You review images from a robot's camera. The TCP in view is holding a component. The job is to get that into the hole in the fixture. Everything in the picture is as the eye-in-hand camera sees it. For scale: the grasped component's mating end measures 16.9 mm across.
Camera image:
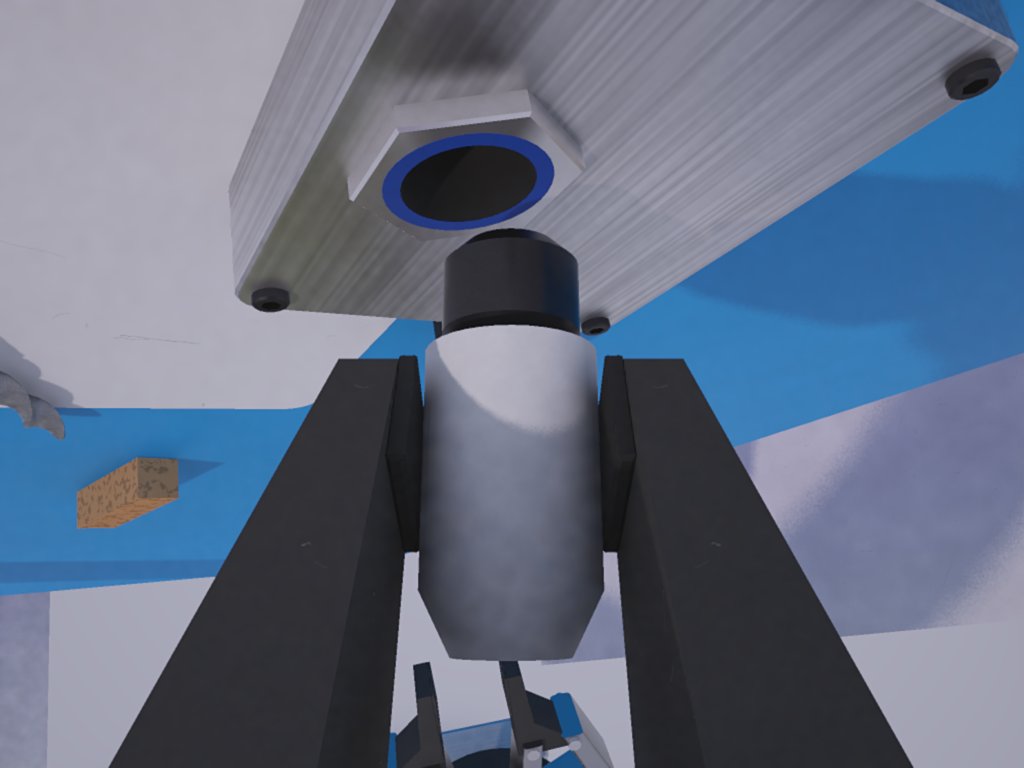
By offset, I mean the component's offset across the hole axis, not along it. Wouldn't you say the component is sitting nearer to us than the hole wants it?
No

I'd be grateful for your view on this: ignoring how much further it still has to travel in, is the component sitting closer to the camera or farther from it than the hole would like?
farther

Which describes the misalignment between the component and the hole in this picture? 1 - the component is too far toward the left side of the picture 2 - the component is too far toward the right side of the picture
2

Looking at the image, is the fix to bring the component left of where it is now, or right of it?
The fix is to bring it left.

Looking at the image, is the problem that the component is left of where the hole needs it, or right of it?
It's right of it.

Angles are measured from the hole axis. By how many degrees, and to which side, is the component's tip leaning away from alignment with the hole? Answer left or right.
9.0 degrees, right

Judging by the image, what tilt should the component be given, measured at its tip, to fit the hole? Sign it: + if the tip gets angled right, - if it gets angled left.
-9.0°
